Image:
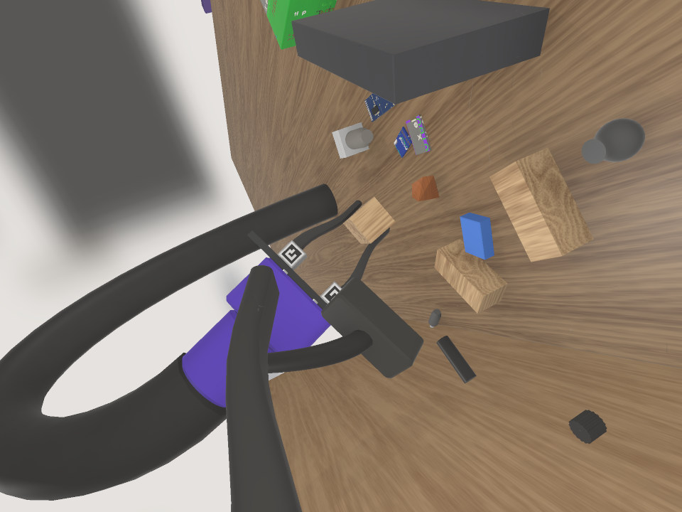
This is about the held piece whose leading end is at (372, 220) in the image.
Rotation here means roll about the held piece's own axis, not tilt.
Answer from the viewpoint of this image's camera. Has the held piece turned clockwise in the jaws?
Yes
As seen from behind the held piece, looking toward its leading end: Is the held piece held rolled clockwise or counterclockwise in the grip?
Counterclockwise
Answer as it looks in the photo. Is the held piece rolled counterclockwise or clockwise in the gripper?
Clockwise
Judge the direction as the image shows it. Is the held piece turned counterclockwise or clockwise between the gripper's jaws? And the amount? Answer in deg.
Clockwise, 5 deg
